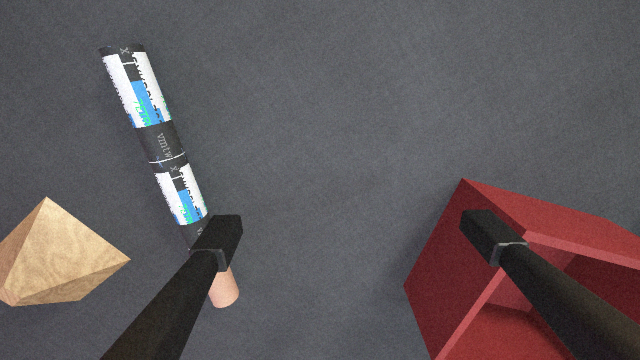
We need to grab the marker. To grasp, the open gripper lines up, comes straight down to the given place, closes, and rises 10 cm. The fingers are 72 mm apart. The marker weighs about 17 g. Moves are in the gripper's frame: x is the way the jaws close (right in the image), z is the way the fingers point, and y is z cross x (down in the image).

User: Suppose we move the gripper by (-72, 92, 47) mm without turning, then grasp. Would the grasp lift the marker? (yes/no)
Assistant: no

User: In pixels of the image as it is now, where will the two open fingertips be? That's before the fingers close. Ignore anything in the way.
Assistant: (166, 310) and (281, 307)
